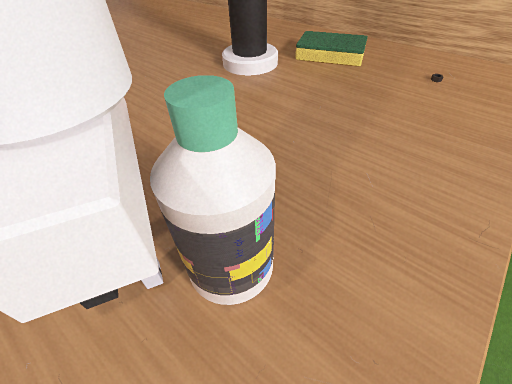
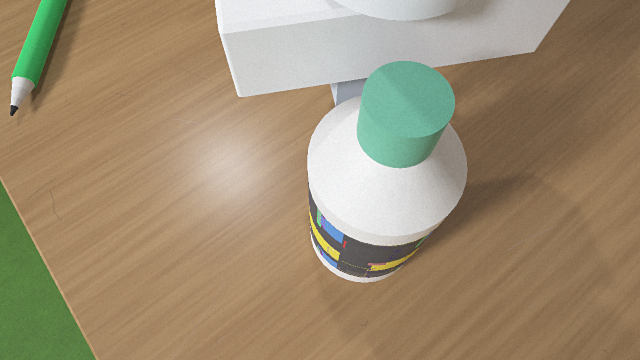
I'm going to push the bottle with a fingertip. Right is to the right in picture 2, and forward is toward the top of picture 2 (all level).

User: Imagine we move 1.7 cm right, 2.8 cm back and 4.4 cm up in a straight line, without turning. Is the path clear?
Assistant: No
